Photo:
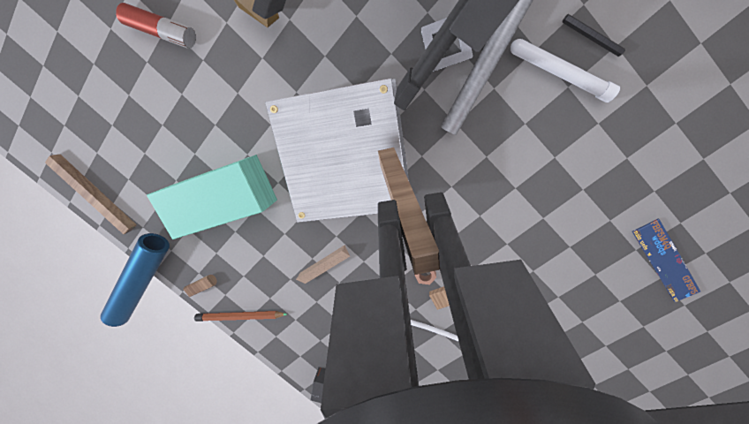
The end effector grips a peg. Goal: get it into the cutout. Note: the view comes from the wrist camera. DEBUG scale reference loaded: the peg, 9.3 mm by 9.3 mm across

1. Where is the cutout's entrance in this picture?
[362, 117]
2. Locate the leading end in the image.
[386, 155]
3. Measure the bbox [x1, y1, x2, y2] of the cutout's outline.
[353, 108, 371, 127]
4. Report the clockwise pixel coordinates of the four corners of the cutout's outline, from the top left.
[353, 110], [369, 108], [371, 124], [356, 127]
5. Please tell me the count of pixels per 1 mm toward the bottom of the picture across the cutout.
1.6
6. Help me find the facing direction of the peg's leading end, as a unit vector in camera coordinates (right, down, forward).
[-0.12, -0.57, 0.81]
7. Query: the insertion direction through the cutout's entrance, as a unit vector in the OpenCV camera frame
[0.14, -0.36, 0.92]
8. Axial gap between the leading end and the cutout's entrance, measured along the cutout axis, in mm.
Unclear when looking along the axis: about 21 to 43 mm. A side view would help.
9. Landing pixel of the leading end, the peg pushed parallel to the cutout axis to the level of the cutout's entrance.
[390, 147]
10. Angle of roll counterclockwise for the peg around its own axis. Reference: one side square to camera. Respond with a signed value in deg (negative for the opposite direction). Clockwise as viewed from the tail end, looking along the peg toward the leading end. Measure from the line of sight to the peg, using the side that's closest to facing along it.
-10
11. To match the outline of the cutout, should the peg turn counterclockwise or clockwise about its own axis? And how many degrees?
0°
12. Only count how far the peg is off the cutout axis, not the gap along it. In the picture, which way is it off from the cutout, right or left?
right
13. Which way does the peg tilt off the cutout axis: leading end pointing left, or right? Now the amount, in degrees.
Left, 15°
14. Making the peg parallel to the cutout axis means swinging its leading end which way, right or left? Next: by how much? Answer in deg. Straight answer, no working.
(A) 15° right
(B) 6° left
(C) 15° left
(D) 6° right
A
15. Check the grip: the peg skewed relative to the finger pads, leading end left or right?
Left
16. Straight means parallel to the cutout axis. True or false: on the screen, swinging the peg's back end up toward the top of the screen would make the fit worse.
False
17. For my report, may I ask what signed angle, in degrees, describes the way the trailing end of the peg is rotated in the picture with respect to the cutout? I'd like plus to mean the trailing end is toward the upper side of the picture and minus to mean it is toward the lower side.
-14°
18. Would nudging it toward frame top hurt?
No
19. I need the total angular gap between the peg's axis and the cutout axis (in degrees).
20°
